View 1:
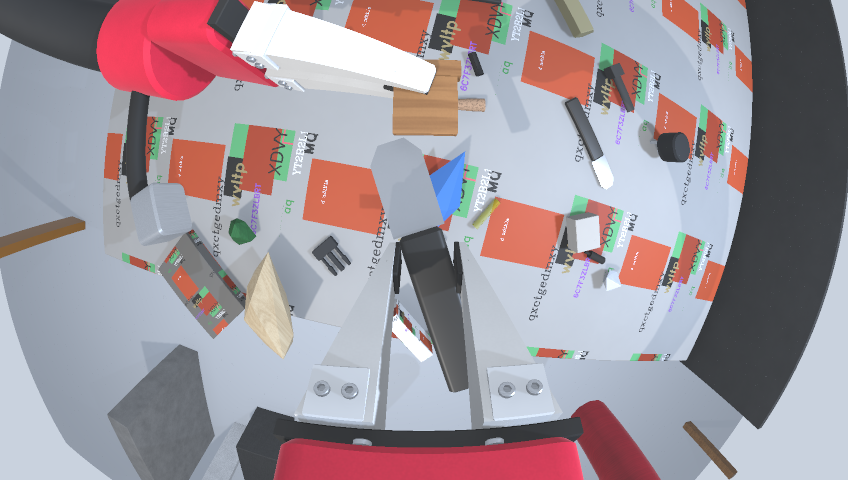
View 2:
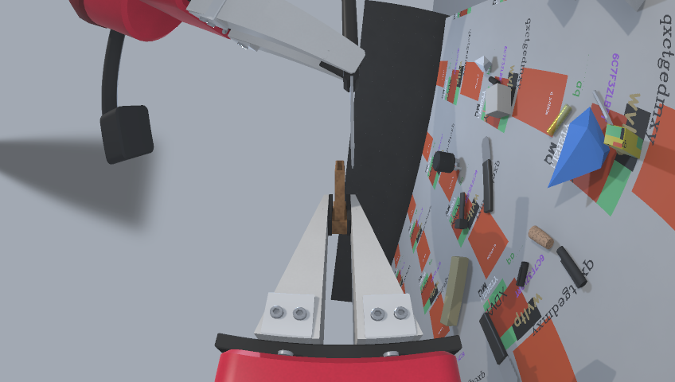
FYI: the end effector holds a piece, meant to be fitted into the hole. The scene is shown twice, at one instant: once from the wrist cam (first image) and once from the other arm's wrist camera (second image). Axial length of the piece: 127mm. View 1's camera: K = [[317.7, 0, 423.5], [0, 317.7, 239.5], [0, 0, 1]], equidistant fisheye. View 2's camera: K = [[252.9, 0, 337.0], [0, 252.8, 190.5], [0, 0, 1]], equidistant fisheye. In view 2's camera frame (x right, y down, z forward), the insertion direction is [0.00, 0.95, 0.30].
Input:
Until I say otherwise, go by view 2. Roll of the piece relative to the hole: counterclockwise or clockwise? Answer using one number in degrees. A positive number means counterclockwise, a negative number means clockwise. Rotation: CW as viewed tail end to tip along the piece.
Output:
-2

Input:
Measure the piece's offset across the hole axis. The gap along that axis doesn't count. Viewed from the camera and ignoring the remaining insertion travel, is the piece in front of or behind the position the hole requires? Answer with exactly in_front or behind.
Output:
in_front
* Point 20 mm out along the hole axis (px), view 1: (424, 180)
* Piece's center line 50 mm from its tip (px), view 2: (351, 74)
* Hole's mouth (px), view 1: (425, 134)

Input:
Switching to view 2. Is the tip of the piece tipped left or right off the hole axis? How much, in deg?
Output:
Right, 1°

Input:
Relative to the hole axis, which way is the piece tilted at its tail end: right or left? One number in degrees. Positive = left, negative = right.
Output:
1

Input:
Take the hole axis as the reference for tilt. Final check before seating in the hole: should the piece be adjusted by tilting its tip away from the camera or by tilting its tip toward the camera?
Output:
It should be adjusted by tilting its tip 18° away from the camera.

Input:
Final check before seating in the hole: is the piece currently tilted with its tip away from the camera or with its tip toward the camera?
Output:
It is tilted with its tip 18° toward the camera.

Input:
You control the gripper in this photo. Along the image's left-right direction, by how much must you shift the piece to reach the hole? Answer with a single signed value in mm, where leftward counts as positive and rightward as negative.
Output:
+6.7 mm
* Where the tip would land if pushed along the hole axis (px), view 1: (390, 137)
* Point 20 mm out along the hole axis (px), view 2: (340, 128)
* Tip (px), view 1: (390, 141)
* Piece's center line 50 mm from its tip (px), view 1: (423, 246)
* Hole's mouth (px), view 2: (339, 165)
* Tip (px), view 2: (352, 167)
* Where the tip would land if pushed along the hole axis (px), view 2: (352, 171)
